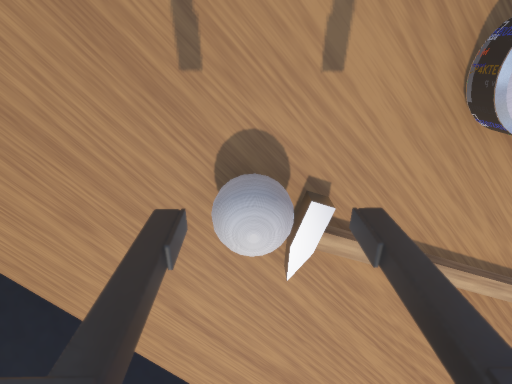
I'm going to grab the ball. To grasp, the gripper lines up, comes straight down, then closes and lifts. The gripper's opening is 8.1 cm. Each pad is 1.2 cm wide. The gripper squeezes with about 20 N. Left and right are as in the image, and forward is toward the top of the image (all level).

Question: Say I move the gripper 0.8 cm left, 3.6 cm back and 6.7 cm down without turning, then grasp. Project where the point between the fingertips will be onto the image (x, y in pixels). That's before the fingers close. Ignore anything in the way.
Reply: [251, 215]

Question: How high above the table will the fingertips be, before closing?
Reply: 3.2 cm

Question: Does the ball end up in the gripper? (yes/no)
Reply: yes

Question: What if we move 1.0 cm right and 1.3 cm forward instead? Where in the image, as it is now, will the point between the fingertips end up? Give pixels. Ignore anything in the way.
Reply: [291, 194]

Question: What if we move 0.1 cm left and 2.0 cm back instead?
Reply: [267, 251]
